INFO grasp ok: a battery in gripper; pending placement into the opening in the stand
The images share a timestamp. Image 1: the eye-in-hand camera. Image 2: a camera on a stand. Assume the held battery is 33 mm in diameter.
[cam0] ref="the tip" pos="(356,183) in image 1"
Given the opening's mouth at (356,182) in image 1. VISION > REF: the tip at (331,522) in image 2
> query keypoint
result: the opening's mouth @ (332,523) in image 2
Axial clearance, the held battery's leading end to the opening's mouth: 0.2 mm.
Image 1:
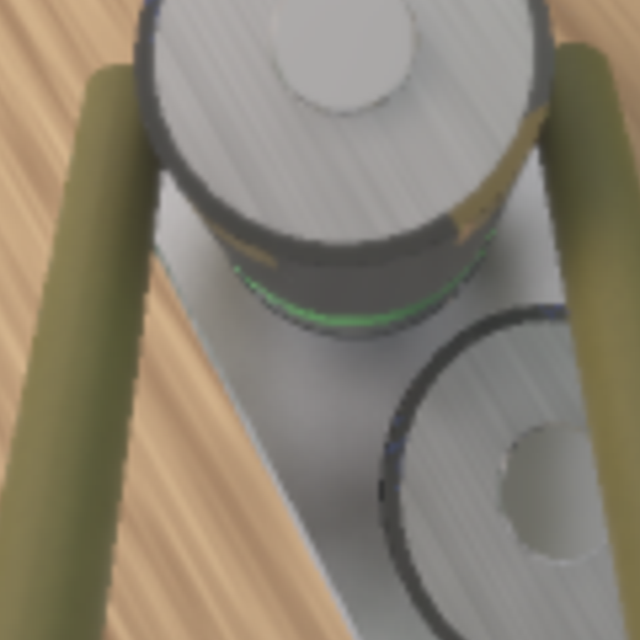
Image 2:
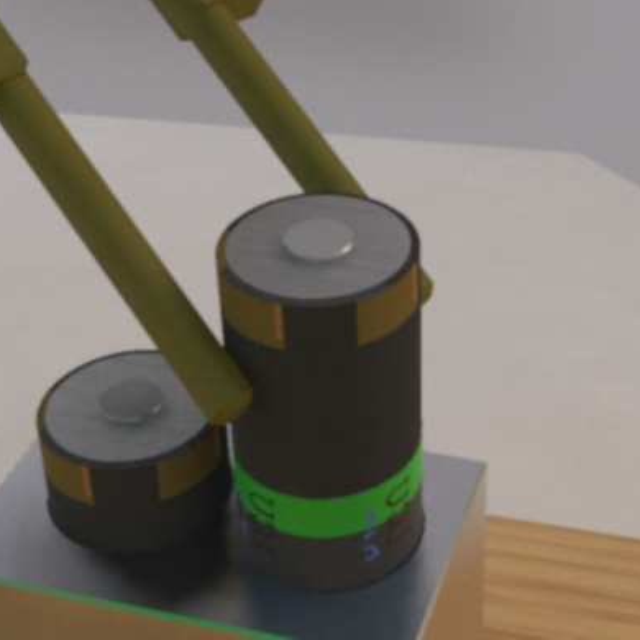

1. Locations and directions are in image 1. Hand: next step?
It's lined up and straight, so push it straight in.
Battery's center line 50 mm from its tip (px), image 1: (346,77)
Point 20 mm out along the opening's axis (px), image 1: (352,147)
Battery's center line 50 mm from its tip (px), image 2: (321,299)
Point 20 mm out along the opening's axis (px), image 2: (328,439)
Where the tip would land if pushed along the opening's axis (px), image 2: (331,523)
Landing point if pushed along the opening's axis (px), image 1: (356,183)
